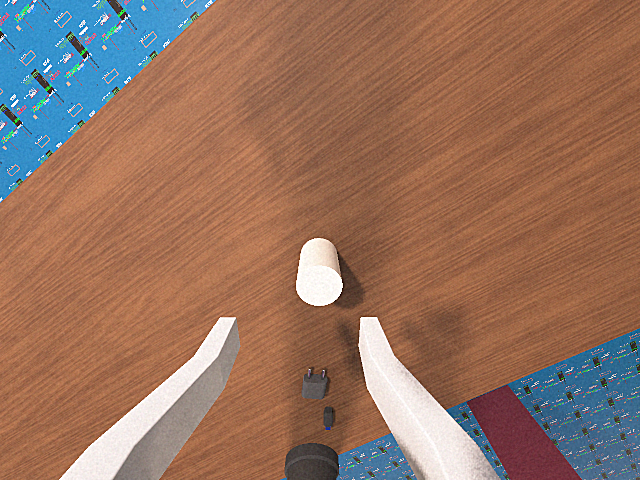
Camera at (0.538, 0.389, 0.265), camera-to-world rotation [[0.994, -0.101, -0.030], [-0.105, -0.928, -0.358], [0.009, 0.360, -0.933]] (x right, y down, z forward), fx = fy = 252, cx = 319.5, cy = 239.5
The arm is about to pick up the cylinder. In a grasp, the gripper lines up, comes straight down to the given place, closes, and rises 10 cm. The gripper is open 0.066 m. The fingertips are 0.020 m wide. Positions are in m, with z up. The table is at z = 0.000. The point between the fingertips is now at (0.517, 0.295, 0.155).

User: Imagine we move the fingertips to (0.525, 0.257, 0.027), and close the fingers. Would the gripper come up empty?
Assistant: No

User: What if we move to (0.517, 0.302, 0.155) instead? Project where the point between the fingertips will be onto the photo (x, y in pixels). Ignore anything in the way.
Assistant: (297, 321)

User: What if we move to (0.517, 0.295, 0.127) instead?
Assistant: (302, 301)

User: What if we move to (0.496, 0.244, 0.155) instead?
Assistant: (276, 400)

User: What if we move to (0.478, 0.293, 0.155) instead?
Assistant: (228, 341)
